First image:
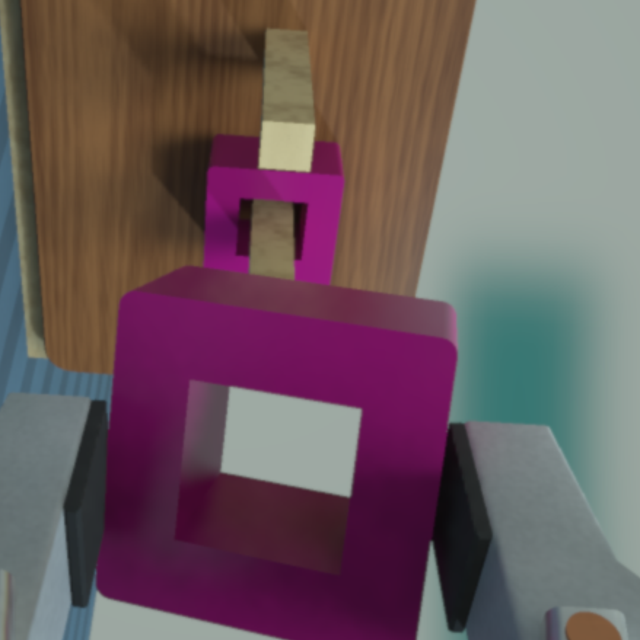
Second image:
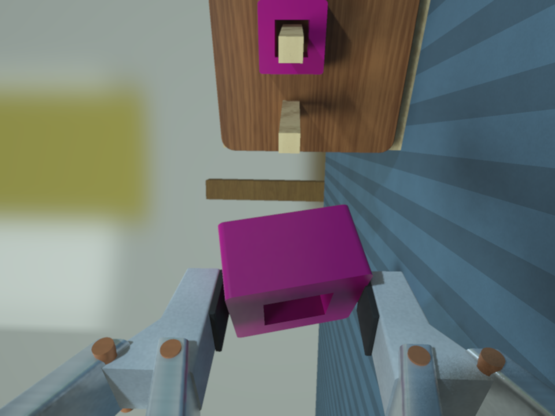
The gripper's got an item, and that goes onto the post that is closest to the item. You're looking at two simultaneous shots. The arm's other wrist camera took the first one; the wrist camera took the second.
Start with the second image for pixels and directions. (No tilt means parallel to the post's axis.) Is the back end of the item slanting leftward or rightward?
It slants rightward.
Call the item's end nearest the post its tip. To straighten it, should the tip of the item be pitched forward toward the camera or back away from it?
The tip should be pitched back away from the camera.
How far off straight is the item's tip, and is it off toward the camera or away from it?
24°, toward the camera
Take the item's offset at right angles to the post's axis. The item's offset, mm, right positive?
-0.8 mm
